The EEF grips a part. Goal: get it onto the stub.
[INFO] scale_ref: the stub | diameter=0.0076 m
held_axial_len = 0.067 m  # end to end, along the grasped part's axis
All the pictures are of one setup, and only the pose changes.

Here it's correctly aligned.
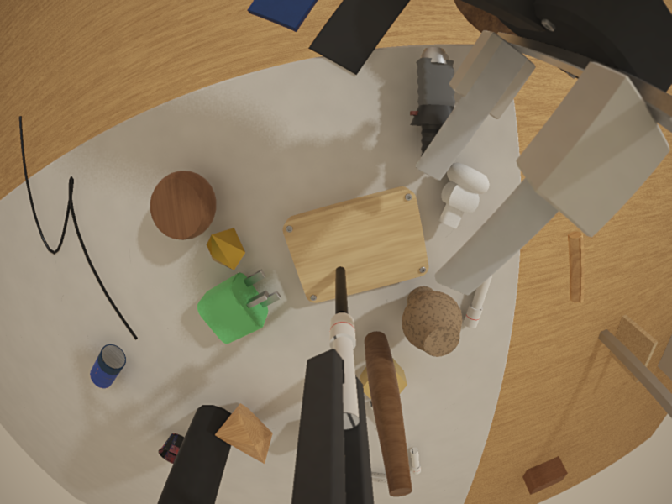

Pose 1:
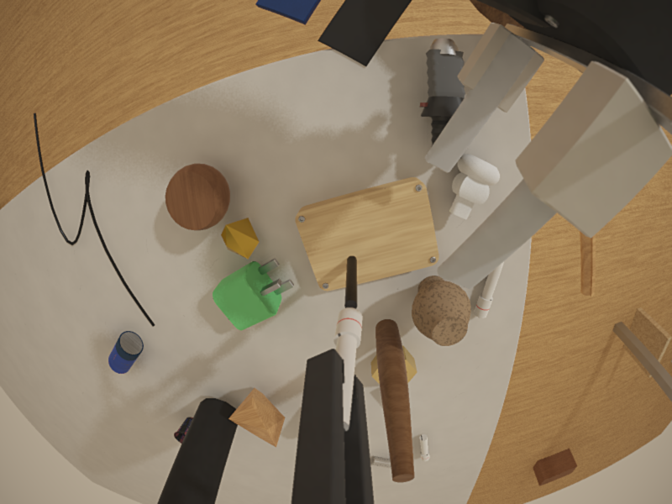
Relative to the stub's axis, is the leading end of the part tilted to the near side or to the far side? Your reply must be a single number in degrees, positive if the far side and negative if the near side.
-3
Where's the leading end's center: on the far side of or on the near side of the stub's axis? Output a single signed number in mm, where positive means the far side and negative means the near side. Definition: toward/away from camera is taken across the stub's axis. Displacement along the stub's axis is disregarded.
-2.4
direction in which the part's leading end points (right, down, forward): [0.12, -0.46, 0.88]
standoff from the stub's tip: 14.4 mm

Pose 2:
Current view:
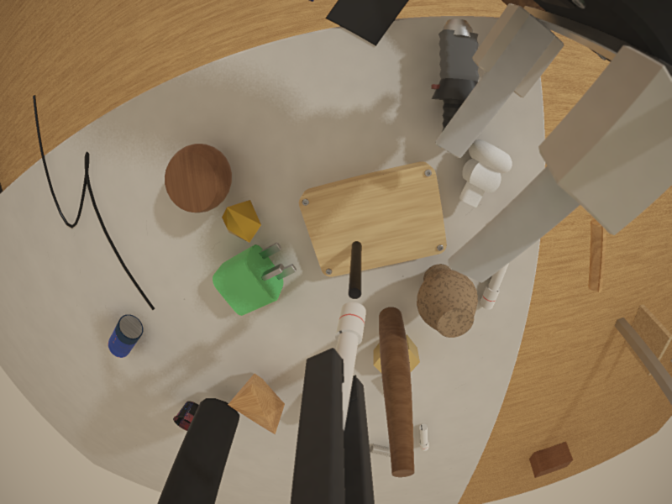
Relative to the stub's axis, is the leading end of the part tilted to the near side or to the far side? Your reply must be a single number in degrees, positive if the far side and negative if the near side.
-7
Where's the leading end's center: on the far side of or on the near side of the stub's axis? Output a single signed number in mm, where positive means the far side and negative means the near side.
1.6
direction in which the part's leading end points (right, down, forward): [0.17, -0.56, 0.81]
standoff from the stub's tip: 13.1 mm

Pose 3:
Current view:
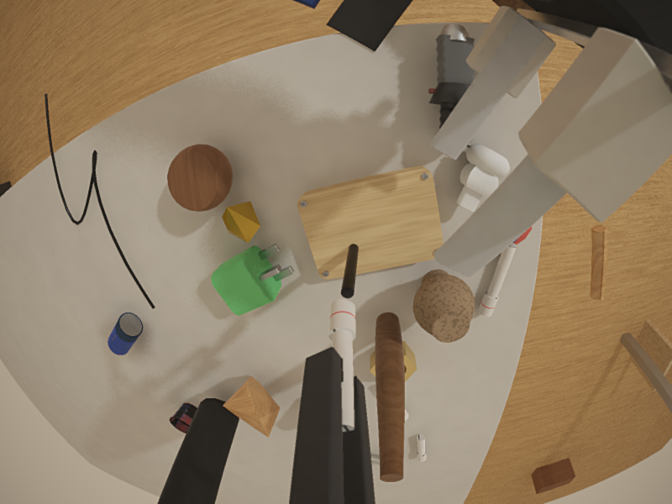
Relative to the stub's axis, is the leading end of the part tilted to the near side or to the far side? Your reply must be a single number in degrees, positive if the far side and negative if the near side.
-11
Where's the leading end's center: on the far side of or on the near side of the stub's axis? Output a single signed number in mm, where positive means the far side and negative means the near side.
1.0
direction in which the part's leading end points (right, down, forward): [0.03, -0.59, 0.81]
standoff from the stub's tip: 12.9 mm

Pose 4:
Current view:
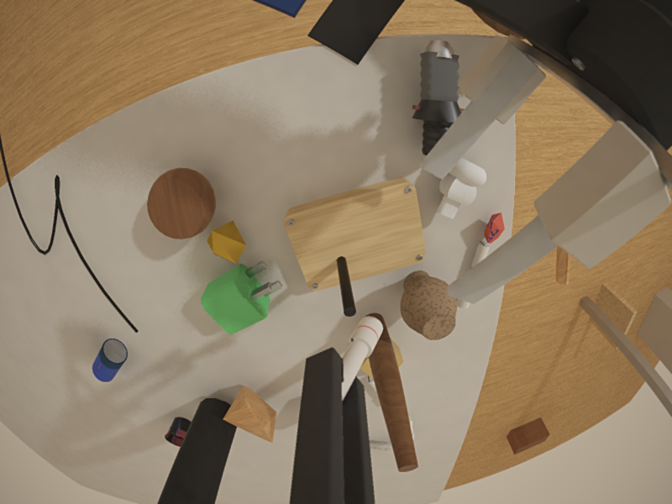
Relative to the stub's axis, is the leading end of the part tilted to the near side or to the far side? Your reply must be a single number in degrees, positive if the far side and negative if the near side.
10
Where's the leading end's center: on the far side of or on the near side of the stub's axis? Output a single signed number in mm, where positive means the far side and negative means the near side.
-4.1
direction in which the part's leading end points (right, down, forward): [0.40, -0.37, 0.84]
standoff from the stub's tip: 20.1 mm

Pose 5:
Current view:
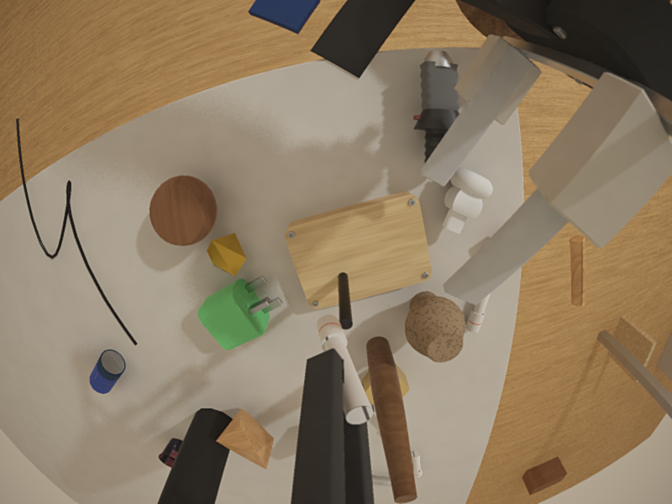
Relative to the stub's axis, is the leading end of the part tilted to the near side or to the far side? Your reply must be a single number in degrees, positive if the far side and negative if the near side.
2
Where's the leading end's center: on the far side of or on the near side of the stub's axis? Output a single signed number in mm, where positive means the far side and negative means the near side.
-1.5
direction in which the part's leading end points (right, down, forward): [-0.20, -0.31, 0.93]
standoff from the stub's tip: 2.1 mm

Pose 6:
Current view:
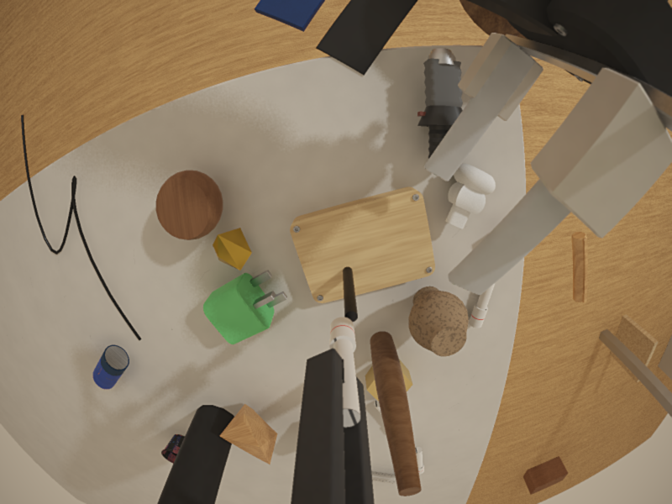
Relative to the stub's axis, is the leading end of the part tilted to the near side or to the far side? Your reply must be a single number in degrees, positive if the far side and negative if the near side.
4
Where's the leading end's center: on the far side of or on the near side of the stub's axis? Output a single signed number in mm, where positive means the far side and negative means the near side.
2.7
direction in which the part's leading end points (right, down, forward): [-0.01, -0.29, 0.96]
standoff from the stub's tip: 5.7 mm

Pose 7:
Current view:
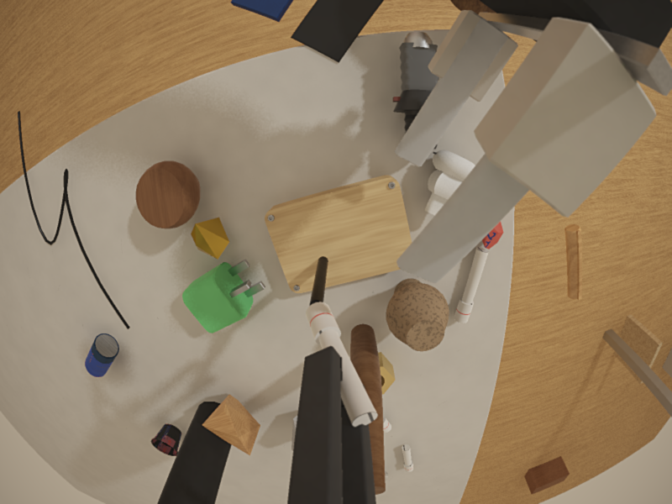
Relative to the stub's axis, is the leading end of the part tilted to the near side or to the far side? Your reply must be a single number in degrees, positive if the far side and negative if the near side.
-6
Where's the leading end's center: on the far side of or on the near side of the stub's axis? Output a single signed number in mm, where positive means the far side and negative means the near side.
-1.1
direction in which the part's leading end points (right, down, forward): [-0.31, -0.49, 0.82]
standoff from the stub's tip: 7.0 mm
